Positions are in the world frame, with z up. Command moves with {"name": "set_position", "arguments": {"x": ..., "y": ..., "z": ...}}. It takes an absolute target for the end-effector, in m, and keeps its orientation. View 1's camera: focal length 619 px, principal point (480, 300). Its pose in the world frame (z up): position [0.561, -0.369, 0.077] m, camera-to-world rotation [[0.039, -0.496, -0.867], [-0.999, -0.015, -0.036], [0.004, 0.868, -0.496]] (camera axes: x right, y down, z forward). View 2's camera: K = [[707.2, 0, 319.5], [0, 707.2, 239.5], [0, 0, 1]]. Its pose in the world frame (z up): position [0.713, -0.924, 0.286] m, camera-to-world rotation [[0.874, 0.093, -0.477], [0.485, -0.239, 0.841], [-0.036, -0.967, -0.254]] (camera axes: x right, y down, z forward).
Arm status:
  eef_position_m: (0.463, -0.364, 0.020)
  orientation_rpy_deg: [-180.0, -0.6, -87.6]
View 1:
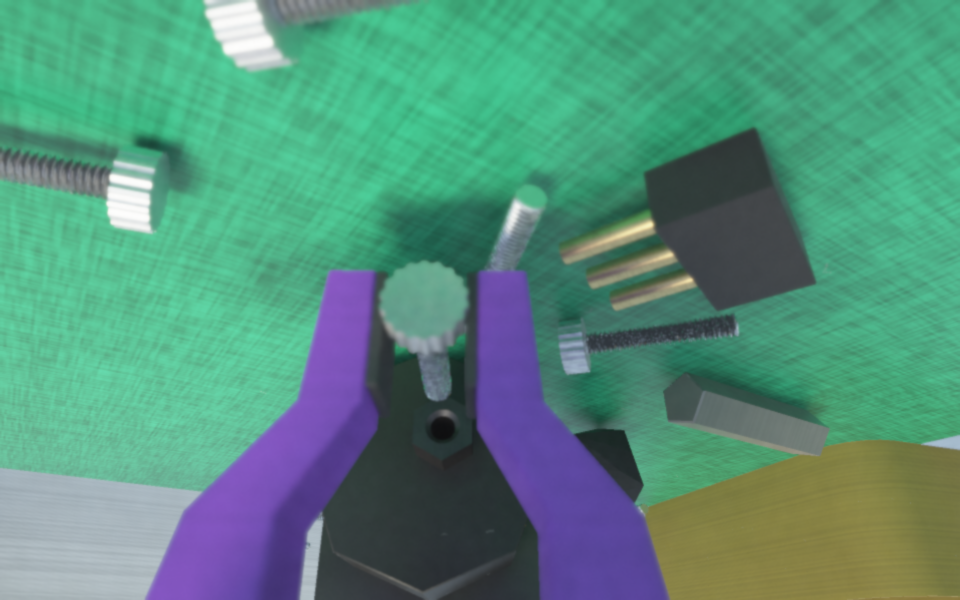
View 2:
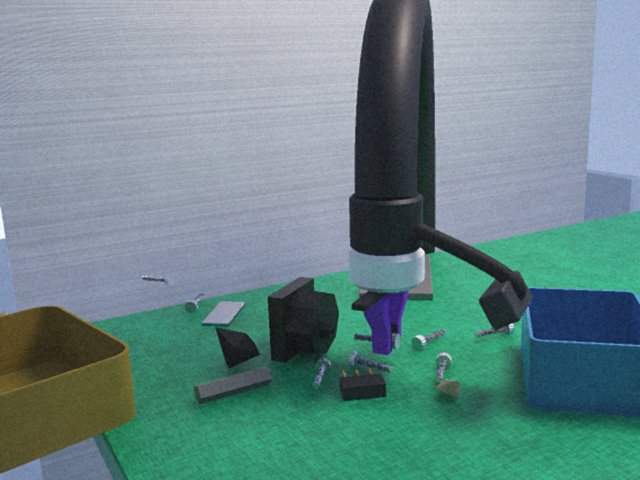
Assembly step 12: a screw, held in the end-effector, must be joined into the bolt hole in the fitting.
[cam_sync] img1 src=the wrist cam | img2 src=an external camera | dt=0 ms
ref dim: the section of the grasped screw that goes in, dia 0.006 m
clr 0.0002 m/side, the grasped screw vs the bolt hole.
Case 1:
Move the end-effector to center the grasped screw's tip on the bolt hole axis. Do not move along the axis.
{"name": "set_position", "arguments": {"x": 0.463, "y": -0.364, "z": 0.021}}
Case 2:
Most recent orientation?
[-180.0, -0.6, -87.6]
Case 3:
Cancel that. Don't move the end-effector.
{"name": "set_position", "arguments": {"x": 0.463, "y": -0.364, "z": 0.020}}
